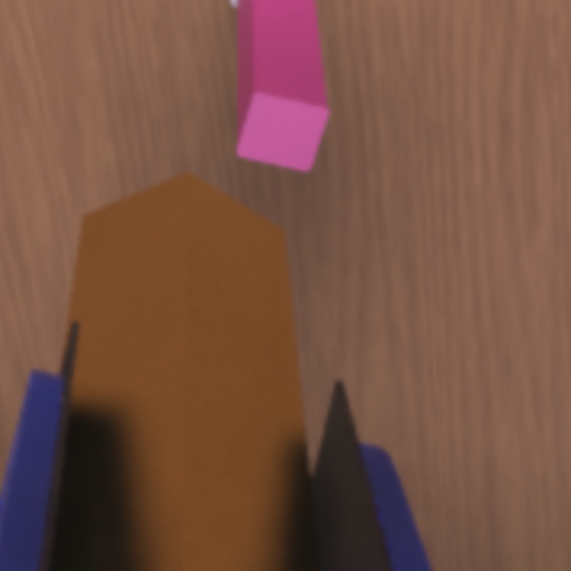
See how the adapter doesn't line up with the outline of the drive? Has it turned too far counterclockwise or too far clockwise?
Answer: counterclockwise

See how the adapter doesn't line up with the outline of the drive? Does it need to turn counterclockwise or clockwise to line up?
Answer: clockwise

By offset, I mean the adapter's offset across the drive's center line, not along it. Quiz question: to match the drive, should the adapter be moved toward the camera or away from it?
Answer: Away from it

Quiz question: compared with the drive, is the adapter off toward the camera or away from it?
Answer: Toward it

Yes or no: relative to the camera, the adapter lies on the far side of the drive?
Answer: No

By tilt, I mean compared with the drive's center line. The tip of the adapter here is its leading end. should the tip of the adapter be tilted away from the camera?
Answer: no

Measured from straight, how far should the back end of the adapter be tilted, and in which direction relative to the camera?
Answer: 3°, away from the camera

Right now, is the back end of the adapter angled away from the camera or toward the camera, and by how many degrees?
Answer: Toward the camera, 3 degrees

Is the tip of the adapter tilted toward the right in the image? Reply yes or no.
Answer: no

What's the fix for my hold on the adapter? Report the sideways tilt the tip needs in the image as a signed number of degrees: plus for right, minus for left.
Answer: 2°

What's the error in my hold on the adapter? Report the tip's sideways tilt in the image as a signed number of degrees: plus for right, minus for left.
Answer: -2°

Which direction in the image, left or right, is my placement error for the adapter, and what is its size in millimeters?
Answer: Left, 11 mm

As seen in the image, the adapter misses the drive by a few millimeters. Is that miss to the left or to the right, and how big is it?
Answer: To the left, 11 mm

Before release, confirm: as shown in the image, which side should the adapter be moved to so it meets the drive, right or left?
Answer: Right
